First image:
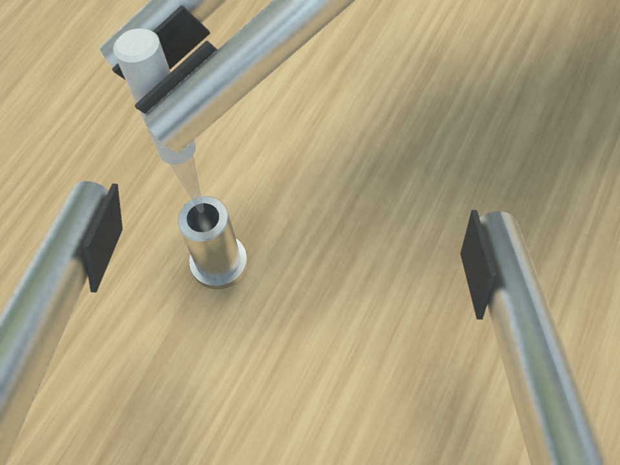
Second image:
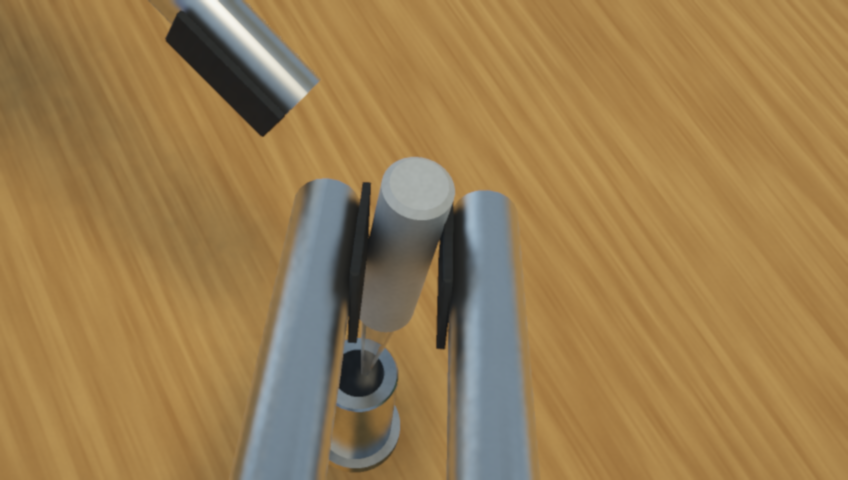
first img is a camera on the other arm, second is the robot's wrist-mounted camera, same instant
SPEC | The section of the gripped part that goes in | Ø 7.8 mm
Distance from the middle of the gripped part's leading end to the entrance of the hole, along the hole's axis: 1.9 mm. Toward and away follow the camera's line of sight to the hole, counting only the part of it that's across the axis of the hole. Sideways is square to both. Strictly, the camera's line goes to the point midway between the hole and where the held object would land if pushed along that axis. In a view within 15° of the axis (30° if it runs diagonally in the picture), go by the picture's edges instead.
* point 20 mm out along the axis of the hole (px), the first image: (190, 184)

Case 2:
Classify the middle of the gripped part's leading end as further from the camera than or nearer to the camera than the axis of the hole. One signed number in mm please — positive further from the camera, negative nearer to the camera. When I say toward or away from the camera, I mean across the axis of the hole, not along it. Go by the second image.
-0.6

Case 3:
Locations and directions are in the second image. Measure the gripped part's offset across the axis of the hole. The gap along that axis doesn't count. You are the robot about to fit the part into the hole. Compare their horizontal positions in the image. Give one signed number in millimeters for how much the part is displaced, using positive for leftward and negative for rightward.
-1.2 mm

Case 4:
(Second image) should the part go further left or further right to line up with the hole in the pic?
further left
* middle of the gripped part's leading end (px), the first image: (201, 210)
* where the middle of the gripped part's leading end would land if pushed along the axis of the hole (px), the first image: (202, 213)
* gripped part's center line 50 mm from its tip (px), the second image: (400, 250)
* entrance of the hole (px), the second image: (358, 372)
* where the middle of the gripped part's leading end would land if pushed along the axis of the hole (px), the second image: (364, 375)

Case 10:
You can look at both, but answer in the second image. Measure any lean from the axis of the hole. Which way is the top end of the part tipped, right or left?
It's tipped right.

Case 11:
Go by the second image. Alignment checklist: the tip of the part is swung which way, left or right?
left
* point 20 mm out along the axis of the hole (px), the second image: (360, 331)
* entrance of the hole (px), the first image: (202, 217)
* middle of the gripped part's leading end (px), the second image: (364, 372)
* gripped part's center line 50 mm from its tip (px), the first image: (158, 100)

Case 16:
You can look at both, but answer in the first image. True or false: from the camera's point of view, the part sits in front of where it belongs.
False
